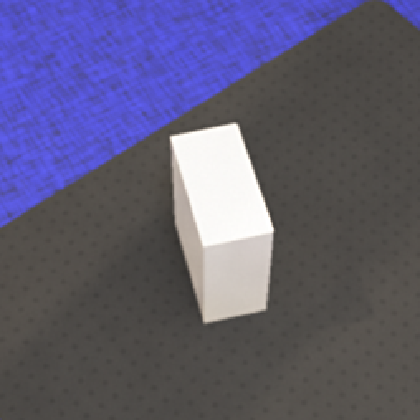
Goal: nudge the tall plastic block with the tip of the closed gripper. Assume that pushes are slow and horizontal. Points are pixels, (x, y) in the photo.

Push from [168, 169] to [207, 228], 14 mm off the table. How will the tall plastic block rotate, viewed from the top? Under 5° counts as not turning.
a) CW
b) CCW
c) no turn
c
